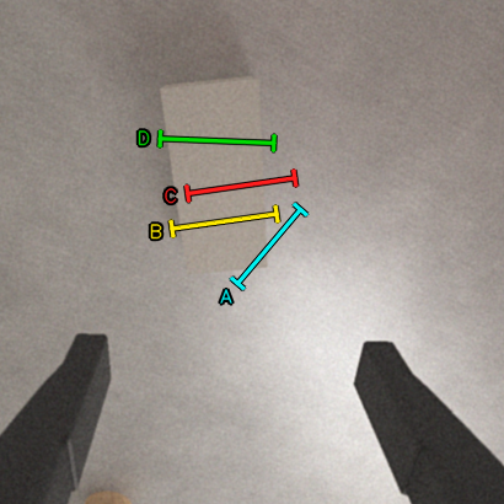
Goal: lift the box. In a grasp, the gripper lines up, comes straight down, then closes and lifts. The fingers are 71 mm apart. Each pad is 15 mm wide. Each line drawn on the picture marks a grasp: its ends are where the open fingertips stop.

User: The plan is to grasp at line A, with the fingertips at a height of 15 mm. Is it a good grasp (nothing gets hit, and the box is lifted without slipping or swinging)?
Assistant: No.
